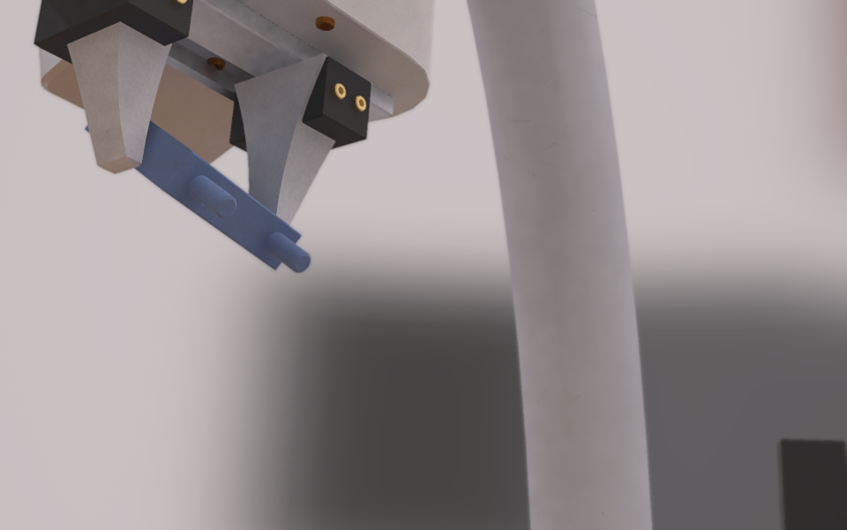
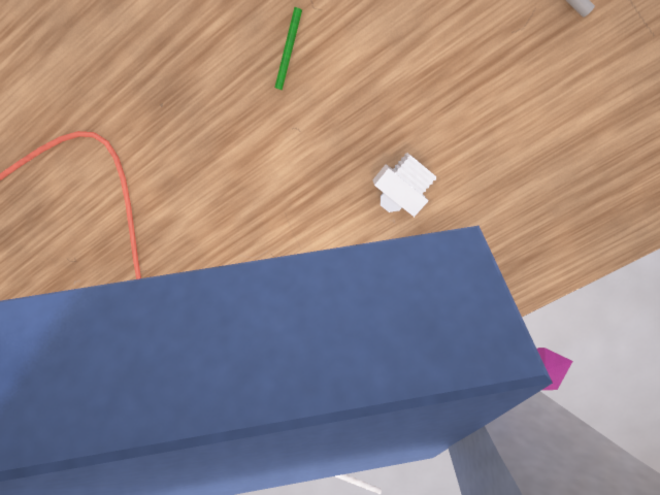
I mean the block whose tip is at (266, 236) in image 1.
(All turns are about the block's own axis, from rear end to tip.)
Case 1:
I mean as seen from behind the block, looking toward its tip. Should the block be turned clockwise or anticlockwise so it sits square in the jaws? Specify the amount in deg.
clockwise, 10°

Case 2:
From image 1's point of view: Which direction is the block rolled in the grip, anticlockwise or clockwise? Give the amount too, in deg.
clockwise, 10°
